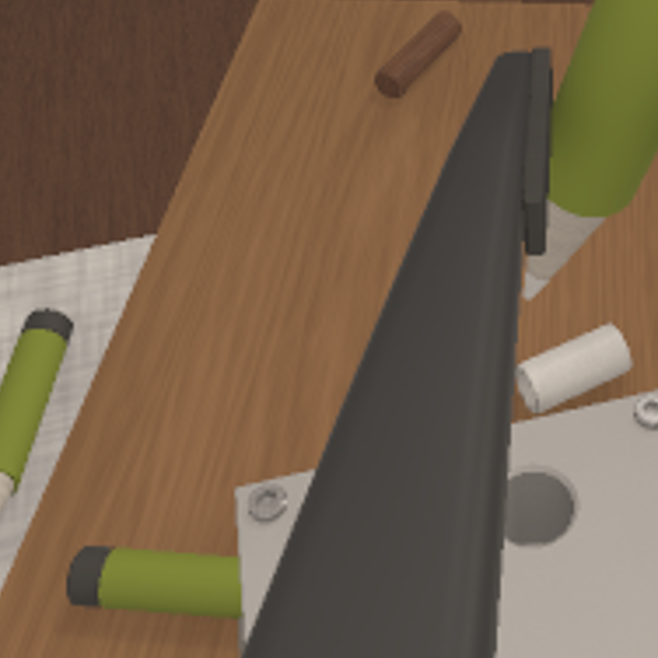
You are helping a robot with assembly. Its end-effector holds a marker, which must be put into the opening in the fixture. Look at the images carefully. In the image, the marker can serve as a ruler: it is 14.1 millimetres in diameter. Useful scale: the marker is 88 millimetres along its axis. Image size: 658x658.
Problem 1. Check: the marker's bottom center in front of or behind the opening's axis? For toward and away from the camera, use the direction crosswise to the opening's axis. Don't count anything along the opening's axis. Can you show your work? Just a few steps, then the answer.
Bottom at (528, 295), opening at (532, 505)
Gap along the axis ≈ 58.7 mm
Pushed straight in, it lands at (532, 526)
Its miss has a component of 21.8 px toward the viewer
Scale that way ≈ 5.13 px/mm
Offset = 21.8 / 5.13 = 4.2 mm
So: In front
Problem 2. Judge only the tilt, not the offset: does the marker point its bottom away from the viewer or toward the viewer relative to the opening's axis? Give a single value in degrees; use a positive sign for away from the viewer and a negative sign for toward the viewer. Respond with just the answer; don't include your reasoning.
12
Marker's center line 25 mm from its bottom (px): (572, 199)
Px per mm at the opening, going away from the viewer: 5.1
